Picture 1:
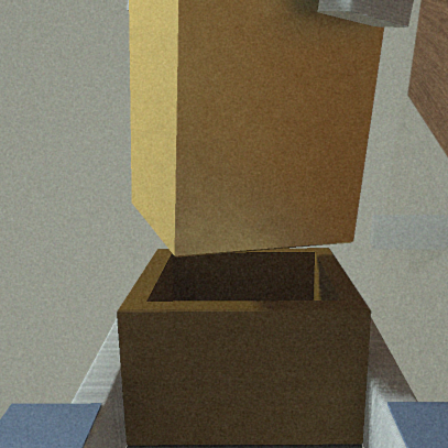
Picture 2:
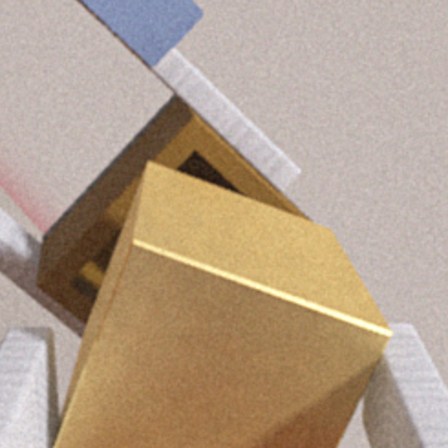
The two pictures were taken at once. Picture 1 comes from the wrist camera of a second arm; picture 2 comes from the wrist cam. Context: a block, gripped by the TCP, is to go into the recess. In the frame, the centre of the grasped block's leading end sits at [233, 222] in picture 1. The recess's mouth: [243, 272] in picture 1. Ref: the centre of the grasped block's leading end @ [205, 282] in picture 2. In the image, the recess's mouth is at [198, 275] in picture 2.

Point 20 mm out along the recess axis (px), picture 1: [243, 197]
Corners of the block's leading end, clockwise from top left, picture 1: [133, 204], [272, 199], [350, 242], [176, 257]
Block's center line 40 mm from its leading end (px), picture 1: [243, 53]
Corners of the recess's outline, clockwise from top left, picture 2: [195, 149], [322, 267], [200, 390], [68, 283]
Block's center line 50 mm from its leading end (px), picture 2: [212, 380]
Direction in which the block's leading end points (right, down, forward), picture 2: [-0.03, -0.29, 0.96]
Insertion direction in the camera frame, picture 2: [-0.14, -0.30, 0.94]
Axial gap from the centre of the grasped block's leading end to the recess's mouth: 14 mm
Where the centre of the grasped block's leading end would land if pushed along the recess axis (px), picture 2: [197, 262]
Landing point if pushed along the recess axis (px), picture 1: [234, 275]
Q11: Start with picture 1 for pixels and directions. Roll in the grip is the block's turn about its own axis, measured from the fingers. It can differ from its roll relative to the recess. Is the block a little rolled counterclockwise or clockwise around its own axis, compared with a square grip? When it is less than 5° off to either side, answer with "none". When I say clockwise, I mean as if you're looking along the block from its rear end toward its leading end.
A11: Clockwise
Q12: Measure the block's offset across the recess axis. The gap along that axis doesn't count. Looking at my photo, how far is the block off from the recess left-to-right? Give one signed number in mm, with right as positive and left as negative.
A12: -2 mm
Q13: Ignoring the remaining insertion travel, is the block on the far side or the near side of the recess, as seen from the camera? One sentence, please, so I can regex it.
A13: It is on the near side.
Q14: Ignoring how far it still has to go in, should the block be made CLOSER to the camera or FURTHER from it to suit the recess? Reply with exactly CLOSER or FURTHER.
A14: FURTHER
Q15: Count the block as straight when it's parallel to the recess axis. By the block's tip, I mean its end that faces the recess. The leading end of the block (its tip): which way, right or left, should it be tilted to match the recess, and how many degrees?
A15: Right, 3.8°
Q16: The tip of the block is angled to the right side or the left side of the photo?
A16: It is angled to the left side.
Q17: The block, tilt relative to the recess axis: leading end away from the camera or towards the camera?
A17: Away
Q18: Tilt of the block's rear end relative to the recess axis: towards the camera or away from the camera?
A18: Towards
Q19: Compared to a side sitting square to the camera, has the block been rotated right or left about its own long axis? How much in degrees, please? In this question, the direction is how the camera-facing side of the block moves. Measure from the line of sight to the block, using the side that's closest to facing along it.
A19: Right, 22.6°
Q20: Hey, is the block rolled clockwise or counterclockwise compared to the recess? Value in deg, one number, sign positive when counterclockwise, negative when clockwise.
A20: +22.7
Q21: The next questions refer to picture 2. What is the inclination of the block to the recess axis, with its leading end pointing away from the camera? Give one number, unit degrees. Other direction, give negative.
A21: +2.9
